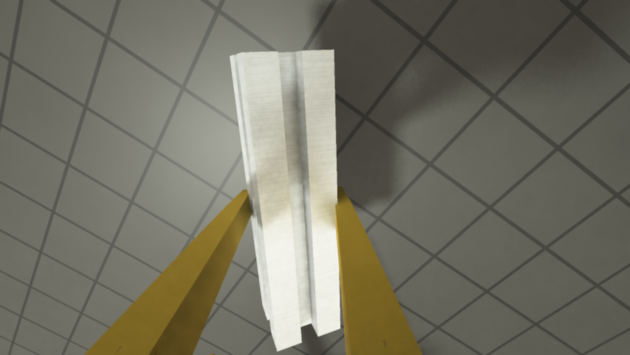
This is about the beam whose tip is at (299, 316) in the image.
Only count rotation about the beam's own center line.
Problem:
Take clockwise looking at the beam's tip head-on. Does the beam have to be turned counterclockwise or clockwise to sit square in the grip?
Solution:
counterclockwise

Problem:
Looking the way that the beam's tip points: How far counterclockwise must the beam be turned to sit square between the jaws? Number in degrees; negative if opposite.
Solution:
-22

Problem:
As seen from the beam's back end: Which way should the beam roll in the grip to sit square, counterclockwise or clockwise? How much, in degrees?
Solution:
clockwise, 22°

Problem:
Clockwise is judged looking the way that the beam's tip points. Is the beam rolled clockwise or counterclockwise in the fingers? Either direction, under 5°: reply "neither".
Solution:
counterclockwise
